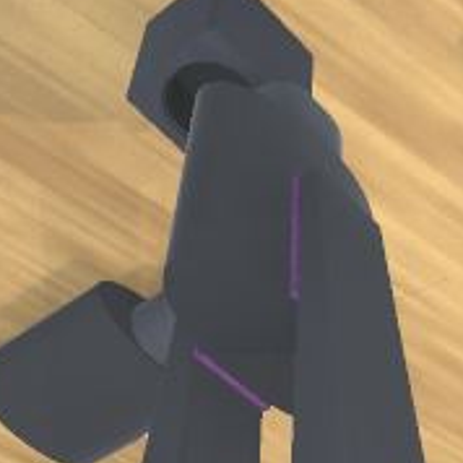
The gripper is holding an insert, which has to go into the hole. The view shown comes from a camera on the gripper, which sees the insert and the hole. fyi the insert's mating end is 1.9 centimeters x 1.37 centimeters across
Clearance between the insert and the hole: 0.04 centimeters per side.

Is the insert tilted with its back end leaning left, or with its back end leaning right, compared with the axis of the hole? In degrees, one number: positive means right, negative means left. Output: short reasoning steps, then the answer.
Tip at [290, 126]
50 mm back along its center line: [277, 330]
If it were straight, that would be at [275, 331]
The difference has a component of 1.8 px right
At about 7.42 px/mm, that's 1.8 / 7.42 = 0.2 mm
Its back end leans asin(0.2 / 50) = 0° that way
So: 0

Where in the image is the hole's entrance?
[218, 113]

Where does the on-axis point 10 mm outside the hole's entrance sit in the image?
[213, 146]

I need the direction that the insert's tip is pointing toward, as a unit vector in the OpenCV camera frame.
[0.04, -0.64, 0.77]

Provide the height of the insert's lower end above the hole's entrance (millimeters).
2.3 mm

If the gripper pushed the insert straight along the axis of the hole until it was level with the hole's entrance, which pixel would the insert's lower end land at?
[291, 119]

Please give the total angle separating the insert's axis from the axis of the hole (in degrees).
0°
